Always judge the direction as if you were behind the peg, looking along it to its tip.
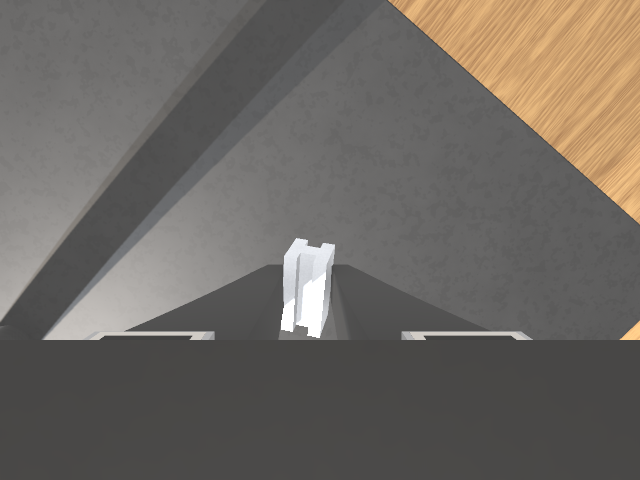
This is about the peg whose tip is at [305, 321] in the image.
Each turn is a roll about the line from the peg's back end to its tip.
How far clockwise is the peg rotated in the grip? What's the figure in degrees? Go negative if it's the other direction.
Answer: 15
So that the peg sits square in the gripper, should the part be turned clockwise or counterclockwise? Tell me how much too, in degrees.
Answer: counterclockwise, 15°
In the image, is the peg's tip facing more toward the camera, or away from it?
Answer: away
